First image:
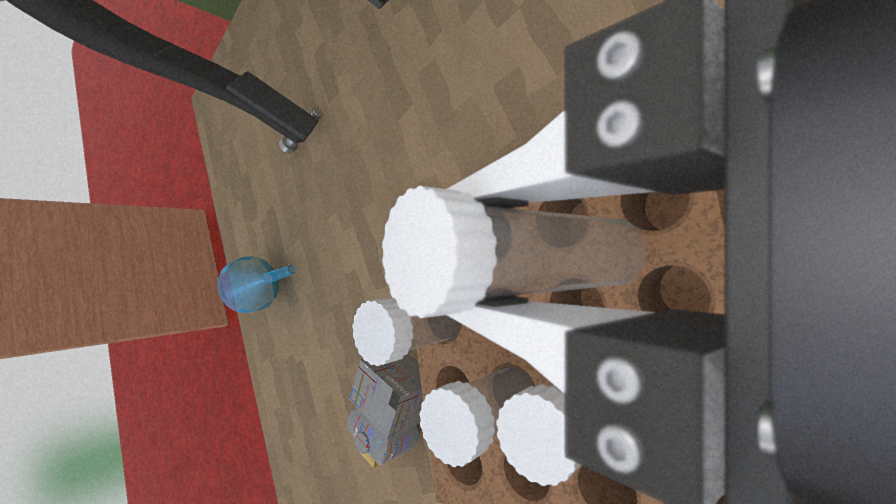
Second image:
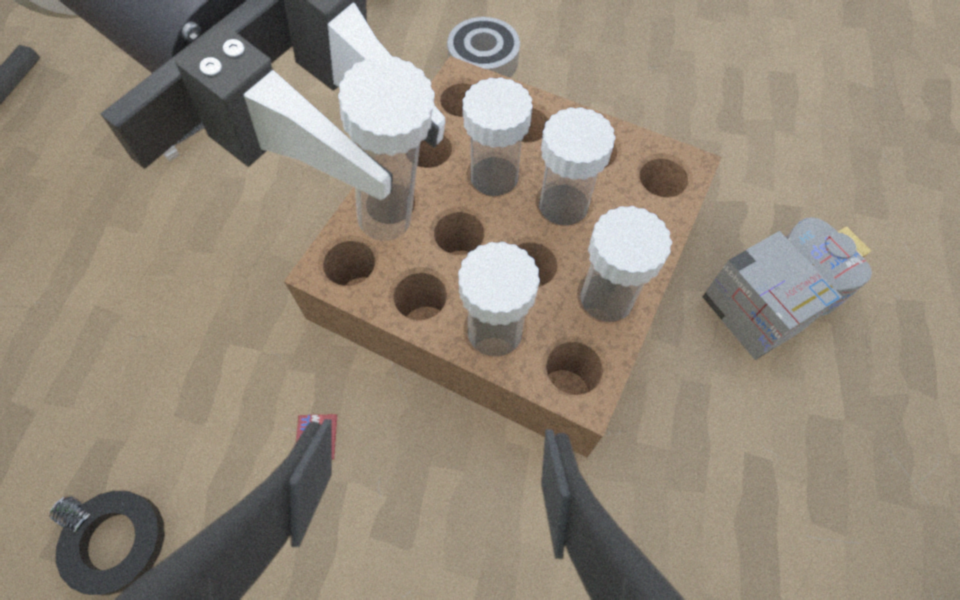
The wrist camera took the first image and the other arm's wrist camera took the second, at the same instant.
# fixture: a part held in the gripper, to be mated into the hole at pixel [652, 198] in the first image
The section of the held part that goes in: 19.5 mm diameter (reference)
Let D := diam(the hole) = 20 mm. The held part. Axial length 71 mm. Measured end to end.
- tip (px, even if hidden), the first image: (614, 252)
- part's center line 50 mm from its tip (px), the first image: (494, 252)
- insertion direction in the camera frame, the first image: [0.64, -0.01, 0.77]
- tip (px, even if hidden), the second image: (384, 217)
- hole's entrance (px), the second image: (348, 260)
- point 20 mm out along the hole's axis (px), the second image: (337, 232)
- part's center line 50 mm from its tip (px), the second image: (386, 140)
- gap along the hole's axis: 15.3 mm
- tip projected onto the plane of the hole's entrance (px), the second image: (389, 240)
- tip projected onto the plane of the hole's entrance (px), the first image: (630, 251)

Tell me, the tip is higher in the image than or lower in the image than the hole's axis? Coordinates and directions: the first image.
lower

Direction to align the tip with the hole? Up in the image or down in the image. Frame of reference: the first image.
up

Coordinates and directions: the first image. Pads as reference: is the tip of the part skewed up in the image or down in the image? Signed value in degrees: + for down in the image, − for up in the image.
0

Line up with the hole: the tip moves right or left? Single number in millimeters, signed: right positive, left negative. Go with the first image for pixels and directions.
6.3

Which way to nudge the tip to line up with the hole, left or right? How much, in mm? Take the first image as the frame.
right, 6.3 mm

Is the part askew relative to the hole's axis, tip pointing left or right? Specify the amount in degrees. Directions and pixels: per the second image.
left, 6 degrees

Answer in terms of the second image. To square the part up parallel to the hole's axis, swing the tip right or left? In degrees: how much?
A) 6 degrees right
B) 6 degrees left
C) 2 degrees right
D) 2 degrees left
A
